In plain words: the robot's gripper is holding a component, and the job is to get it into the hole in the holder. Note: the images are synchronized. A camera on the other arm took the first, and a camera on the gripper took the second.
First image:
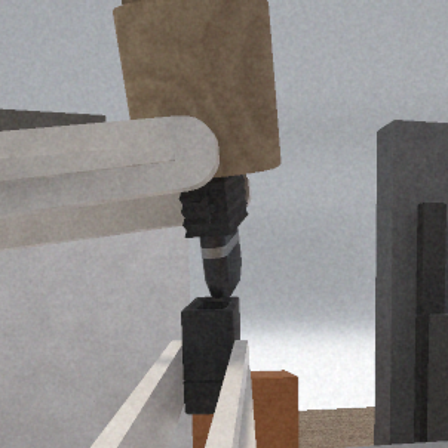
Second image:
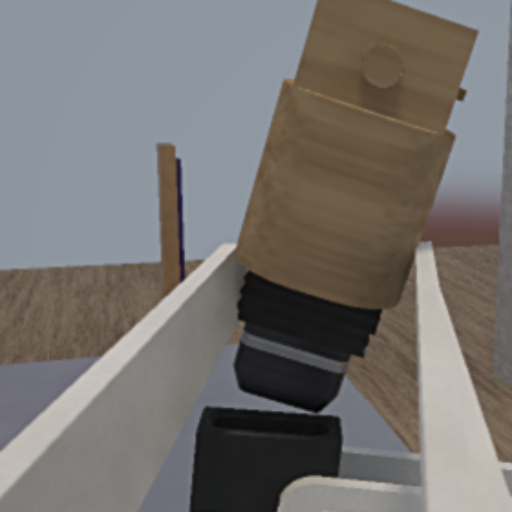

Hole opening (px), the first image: (212, 302)
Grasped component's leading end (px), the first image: (226, 287)
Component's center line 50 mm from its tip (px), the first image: (198, 56)
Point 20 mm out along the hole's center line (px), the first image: (210, 217)
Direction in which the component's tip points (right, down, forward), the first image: [0.09, 0.92, 0.37]
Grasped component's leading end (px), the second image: (280, 397)
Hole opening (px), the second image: (271, 422)
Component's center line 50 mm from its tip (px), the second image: (356, 154)
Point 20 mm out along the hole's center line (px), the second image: (282, 322)
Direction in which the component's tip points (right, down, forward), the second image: [-0.31, 0.92, 0.23]
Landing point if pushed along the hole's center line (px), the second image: (278, 415)
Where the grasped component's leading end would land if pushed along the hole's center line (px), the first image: (226, 303)
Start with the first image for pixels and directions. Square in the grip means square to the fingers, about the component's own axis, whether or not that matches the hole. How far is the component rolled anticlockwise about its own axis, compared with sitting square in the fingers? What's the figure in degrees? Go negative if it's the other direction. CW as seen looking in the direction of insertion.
0
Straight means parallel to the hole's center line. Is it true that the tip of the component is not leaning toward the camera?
Yes
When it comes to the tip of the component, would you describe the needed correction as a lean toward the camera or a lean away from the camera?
Toward
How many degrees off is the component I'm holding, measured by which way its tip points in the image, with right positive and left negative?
5°
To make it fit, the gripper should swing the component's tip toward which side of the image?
Left
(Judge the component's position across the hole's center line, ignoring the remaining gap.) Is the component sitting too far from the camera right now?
No
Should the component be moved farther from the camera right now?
Yes
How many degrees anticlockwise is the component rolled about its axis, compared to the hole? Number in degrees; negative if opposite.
-7
